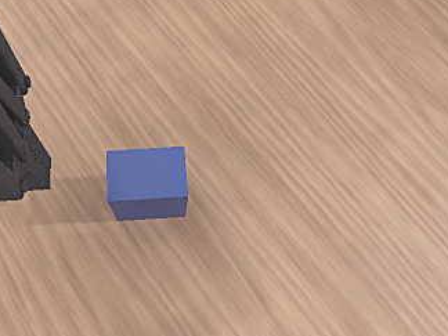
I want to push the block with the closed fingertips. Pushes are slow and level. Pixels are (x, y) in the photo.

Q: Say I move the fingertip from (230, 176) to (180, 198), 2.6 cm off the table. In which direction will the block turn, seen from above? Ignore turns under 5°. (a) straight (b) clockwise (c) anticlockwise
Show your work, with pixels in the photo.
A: In the photo, it goes mostly left.
The center of mass is at (148, 186). Projected to the push's height, it's at (147, 178).
The push's line passes below the center of mass.
Pushing left, below the center of mass, turns it clockwise.
Answer: b
